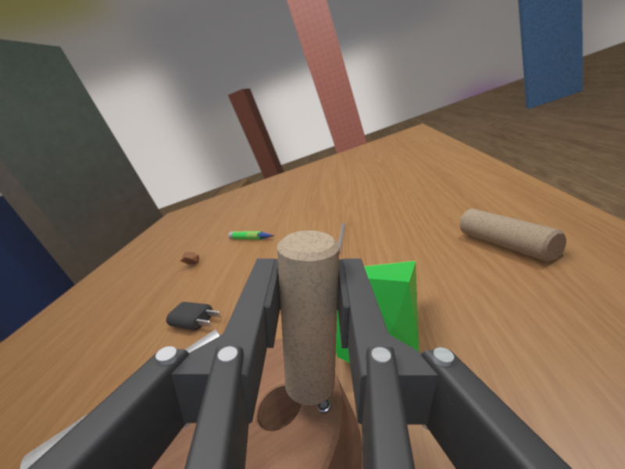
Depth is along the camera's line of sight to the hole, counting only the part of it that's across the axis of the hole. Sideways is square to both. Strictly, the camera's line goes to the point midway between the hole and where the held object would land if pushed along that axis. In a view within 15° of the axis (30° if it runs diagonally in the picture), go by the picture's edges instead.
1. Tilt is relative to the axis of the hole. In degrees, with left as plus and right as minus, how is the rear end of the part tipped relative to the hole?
-18°
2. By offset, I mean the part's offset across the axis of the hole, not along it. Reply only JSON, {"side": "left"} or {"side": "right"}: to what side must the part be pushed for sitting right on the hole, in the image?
{"side": "left"}
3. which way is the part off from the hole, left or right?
right
